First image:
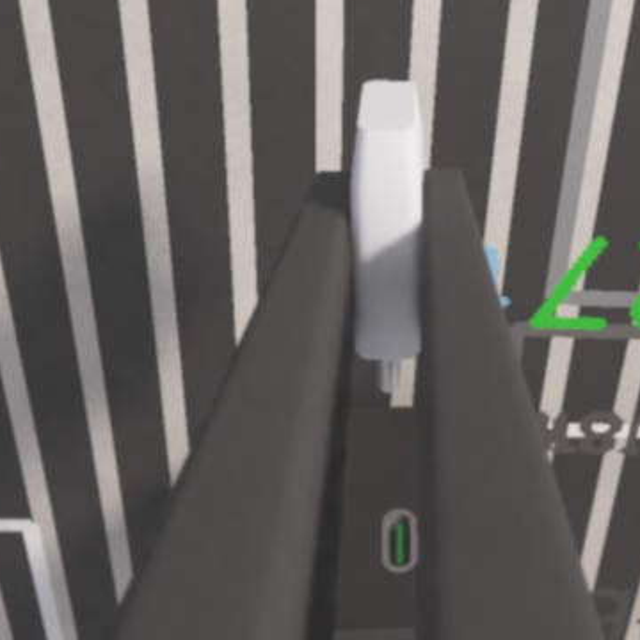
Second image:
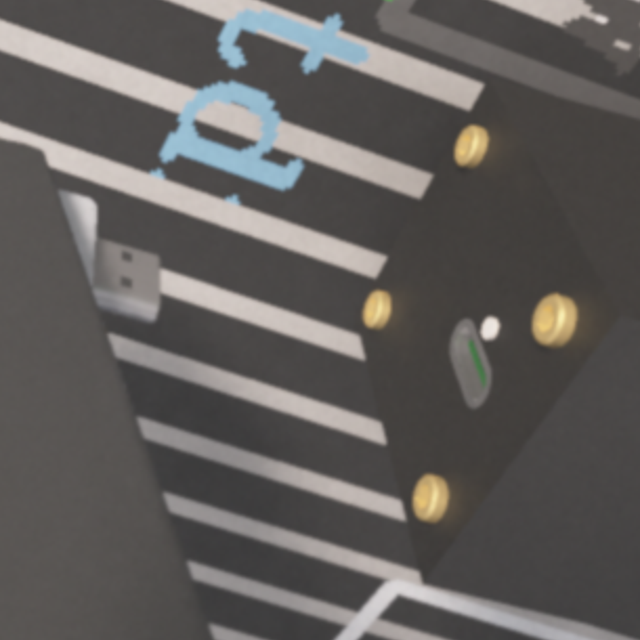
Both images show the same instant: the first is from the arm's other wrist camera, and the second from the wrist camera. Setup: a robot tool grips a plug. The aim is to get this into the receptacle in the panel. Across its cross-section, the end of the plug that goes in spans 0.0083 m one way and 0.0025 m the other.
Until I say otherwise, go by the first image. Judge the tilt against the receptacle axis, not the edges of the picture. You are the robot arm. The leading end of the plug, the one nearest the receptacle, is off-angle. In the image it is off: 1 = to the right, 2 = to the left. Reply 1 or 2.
2

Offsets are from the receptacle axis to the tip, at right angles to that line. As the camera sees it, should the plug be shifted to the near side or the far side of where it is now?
the far side

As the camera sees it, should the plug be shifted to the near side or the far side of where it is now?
the far side

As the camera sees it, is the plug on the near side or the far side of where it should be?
the near side
